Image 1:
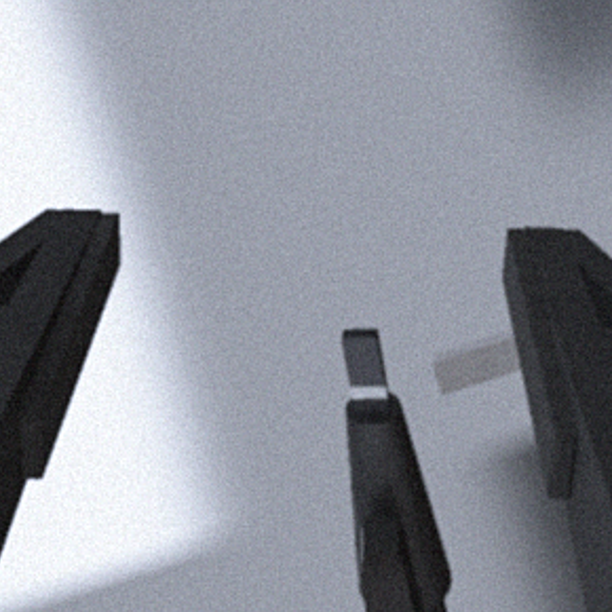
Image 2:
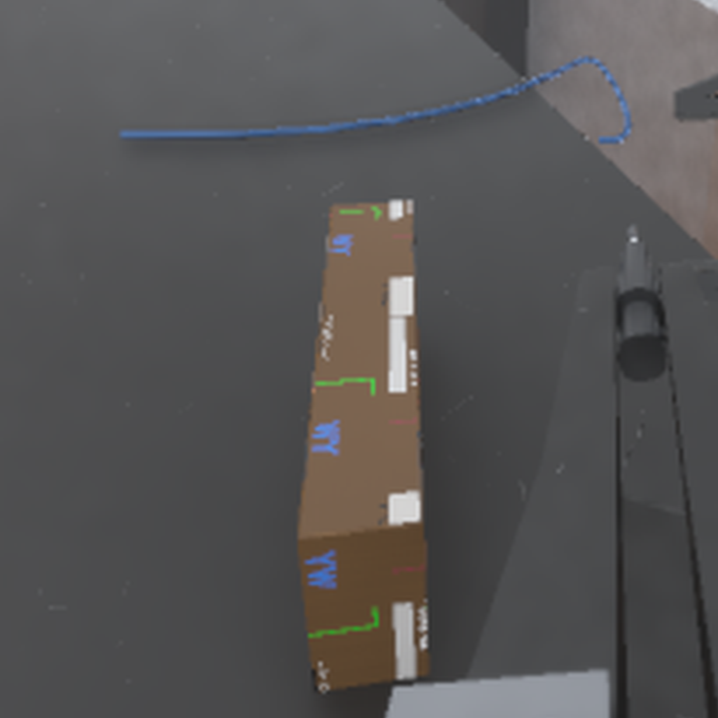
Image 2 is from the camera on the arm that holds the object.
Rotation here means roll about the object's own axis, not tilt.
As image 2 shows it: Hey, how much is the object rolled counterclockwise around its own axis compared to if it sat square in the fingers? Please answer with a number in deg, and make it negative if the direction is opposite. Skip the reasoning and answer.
+7
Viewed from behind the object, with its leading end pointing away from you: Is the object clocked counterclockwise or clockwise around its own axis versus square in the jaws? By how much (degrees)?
7° counterclockwise
